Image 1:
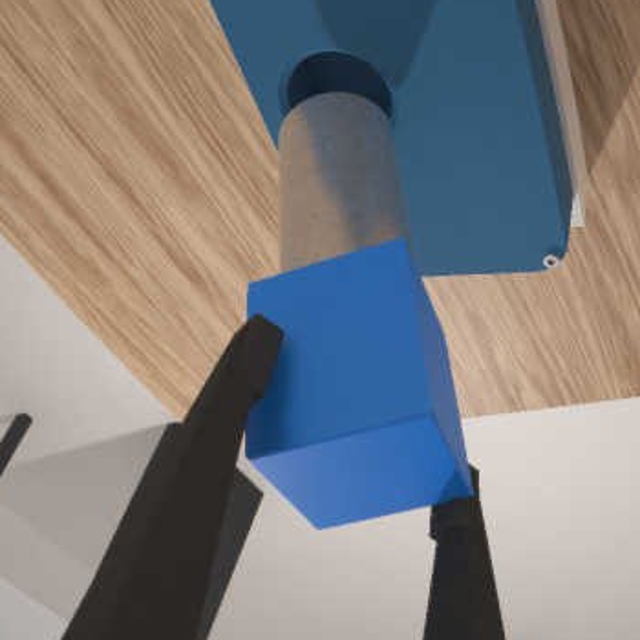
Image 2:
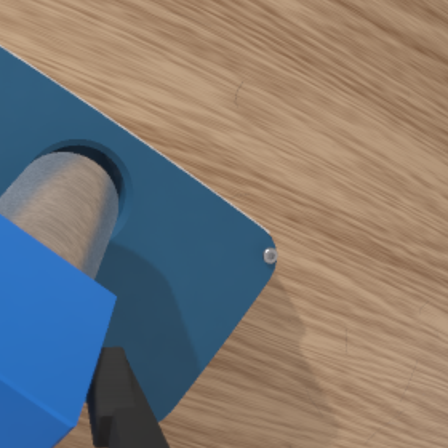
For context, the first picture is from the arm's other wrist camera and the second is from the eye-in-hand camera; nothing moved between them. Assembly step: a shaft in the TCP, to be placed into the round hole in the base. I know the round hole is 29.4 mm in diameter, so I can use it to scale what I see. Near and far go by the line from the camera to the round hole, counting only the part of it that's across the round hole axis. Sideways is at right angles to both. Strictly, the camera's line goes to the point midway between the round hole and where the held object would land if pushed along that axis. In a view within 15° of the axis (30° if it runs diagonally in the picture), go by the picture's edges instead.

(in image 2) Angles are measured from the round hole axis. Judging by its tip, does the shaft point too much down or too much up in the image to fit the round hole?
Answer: up

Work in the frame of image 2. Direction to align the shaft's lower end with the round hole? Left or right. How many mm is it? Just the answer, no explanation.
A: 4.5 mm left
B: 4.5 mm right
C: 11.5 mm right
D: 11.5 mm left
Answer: B

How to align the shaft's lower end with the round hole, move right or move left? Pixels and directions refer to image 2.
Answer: right

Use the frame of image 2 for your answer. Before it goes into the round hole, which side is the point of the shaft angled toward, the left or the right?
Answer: It's angled toward the right.

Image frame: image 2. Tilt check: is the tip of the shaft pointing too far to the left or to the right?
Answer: right
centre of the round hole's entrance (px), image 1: (336, 103)
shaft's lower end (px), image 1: (335, 139)
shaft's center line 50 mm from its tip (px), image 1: (348, 282)
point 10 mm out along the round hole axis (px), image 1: (325, 122)
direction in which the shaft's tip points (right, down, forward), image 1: [-0.08, -0.80, 0.60]
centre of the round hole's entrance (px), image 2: (77, 196)
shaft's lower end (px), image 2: (65, 203)
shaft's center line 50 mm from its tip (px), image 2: (15, 286)
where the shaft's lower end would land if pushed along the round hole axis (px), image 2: (61, 195)
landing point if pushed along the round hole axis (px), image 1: (349, 113)
